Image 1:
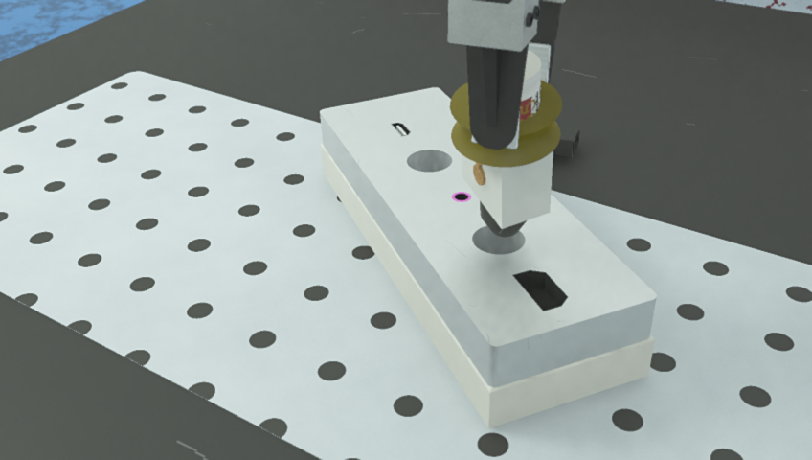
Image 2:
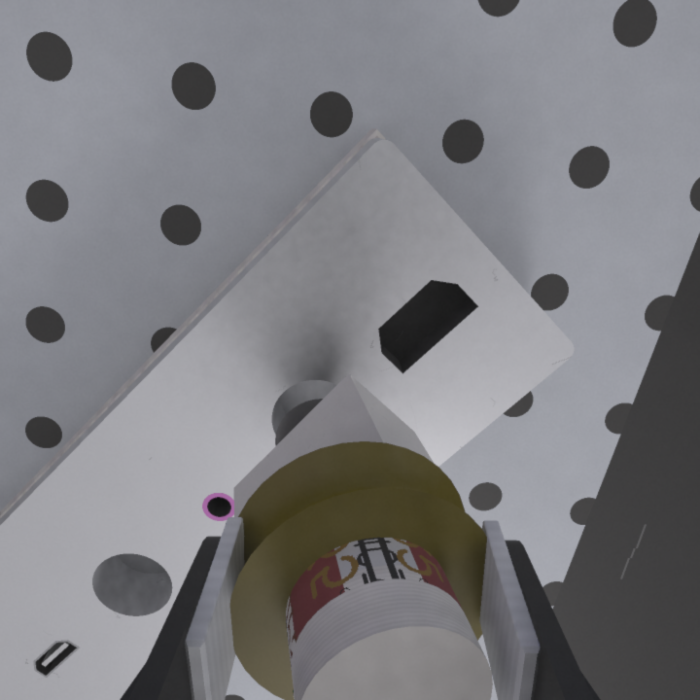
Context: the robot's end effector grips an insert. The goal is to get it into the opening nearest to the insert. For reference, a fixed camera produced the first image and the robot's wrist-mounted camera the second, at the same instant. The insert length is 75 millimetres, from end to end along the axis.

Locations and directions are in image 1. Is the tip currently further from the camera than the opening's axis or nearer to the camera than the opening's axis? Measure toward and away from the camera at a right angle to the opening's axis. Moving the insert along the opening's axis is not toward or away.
Nearer
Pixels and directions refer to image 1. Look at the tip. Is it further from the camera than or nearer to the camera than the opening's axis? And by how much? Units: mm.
Nearer, 0.7 mm
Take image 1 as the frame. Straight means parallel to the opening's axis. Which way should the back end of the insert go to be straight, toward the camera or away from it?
Away from the camera, by 9°.
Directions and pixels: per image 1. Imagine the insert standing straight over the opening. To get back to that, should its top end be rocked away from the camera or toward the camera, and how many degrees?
Away from the camera, 9 degrees.
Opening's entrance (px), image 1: [498, 239]
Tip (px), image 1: [504, 227]
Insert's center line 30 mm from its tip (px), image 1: [505, 168]
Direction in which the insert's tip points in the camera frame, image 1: [0.07, 0.74, 0.67]
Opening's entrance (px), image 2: [315, 419]
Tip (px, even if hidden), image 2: [314, 423]
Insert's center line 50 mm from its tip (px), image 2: [356, 565]
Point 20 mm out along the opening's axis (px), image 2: [313, 462]
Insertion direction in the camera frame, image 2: [-0.03, -0.35, 0.94]
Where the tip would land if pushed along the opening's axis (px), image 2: [315, 410]
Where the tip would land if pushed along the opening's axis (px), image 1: [504, 240]
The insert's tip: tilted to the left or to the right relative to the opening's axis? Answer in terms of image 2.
Left
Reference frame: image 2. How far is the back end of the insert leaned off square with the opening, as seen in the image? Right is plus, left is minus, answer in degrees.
9°
